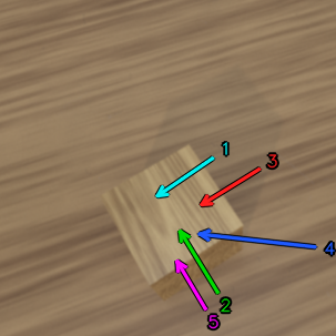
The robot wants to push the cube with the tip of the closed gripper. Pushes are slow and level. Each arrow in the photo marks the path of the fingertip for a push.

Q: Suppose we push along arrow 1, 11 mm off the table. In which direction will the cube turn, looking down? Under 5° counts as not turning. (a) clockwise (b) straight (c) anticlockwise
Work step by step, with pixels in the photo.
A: The push goes from (212, 158) to (157, 195).
In the photo, it goes mostly left.
The center of mass is at (176, 224). Projected to the push's height, it's at (179, 232).
The push's line passes above the center of mass.
Pushing left, above the center of mass, turns it counterclockwise.
Answer: c
